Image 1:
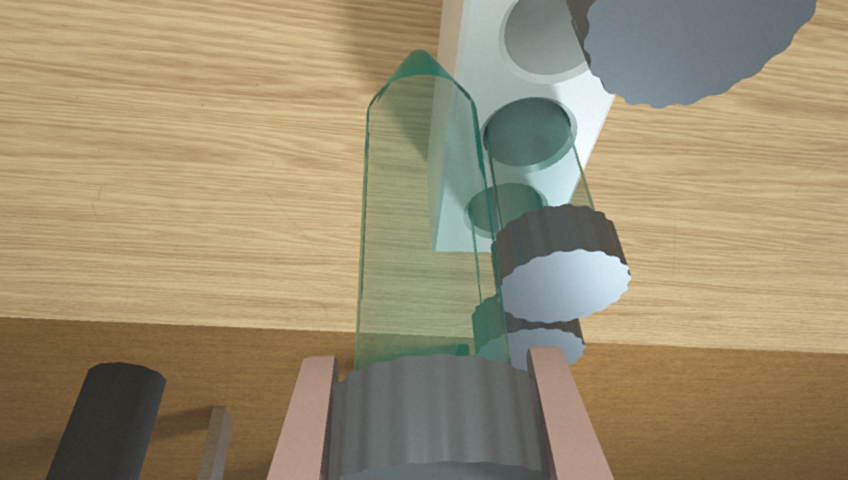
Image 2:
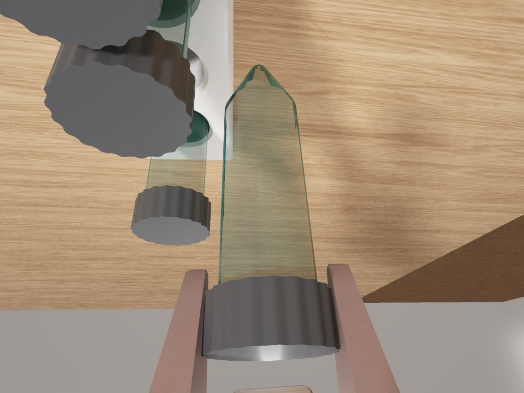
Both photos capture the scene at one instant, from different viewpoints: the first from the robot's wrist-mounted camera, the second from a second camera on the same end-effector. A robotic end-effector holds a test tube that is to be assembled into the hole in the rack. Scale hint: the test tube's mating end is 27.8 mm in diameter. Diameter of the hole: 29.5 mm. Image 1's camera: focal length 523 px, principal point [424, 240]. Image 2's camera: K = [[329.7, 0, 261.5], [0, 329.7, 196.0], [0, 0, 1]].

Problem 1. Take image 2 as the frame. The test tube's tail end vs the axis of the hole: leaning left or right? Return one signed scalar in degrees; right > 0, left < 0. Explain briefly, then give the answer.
Tip at [258, 71]
50 mm back along its center line: [262, 165]
If it were straight, that would be at [263, 170]
The difference has a component of 1.5 px left
At about 2.82 px/mm, that's 1.5 / 2.82 = 0.5 mm
Its tail end leans asin(0.5 / 50) = 1° that way, so its tip points right
=> -1

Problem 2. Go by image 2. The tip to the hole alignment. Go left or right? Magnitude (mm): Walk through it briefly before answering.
Tip at [258, 71], hole at [170, 72]
Gap along the axis ≈ 5.4 mm
Pushed straight in, it lands at [258, 62]
Its miss has a component of 87.4 px right
Scale that way ≈ 2.32 px/mm
Offset = 87.4 / 2.32 = 37.7 mm
=> left, 37.7 mm

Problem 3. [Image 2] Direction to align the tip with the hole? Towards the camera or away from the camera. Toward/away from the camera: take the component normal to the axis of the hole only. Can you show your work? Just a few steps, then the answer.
Image 2: tip at [258, 71], hole at [170, 72]
Image 1: tip at [419, 60], hole at [557, 33]
Let g be the gap along the axis, d the offset away from image 2's camera, and s the offset to the right in image 2
s ≈ 37.7 mm
In image 2 it looks -8.8 mm out along the axis: 0.67 g + 0.73 d - 0.13 s = -8.8
In image 1 it looks -9.1 mm out along the axis: 0.55 g - 0.67 d - 0.51 s = -9.1
Solving: g = 5.6 mm, d = -10.5 mm
=> away

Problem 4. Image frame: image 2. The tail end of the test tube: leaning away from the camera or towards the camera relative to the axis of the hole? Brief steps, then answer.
If it were straight, the test tube would be seen about 41° from end-on
It's seen about 38° from end-on
Its tail end leans 41 - 38 = 3° towards the camera, so its tip points away from the camera
=> towards
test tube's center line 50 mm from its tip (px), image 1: [425, 197]
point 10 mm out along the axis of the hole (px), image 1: [564, 53]
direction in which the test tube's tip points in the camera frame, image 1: [-0.03, -0.81, 0.58]
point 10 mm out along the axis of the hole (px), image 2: [168, 88]
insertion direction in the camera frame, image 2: [-0.03, -0.88, 0.48]
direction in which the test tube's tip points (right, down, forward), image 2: [-0.03, -0.85, 0.52]
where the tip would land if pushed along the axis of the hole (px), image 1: [418, 49]
